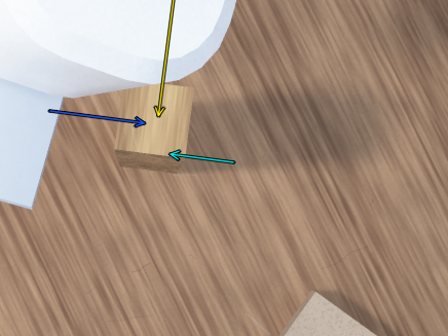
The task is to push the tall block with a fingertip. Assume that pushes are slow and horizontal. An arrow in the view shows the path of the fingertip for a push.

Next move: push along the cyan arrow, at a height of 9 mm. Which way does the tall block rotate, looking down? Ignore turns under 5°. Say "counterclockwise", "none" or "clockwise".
clockwise
